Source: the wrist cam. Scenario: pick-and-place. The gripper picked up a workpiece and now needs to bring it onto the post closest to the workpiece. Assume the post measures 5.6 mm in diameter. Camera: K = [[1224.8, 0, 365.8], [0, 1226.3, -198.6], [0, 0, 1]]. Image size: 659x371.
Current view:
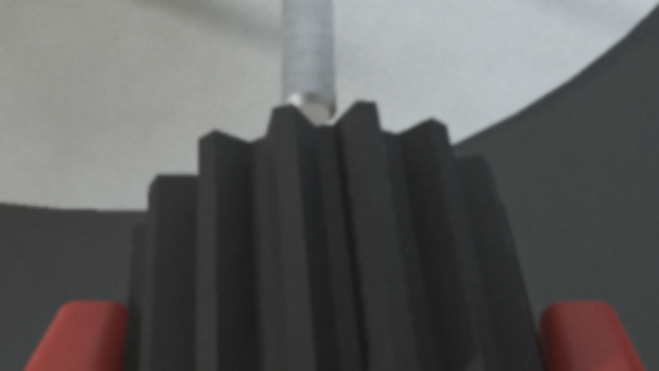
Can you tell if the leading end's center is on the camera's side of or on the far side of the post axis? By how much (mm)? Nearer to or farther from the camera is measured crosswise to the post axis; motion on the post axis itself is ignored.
camera's side, 5.3 mm

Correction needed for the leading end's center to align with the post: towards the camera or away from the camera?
away

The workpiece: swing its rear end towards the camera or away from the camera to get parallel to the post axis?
away

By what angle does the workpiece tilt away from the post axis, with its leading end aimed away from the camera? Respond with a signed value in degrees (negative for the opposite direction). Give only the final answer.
7

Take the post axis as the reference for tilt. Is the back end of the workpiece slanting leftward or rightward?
It slants rightward.

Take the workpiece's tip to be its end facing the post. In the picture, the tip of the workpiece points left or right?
left

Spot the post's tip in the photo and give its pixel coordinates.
(308, 115)

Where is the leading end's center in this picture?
(320, 234)

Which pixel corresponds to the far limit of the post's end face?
(309, 128)

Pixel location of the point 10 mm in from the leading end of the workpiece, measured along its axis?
(330, 337)

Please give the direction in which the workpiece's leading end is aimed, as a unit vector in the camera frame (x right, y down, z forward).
[-0.11, -0.52, 0.84]

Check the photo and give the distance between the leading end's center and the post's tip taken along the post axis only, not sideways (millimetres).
16.4 mm

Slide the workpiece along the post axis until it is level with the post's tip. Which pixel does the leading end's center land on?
(317, 81)
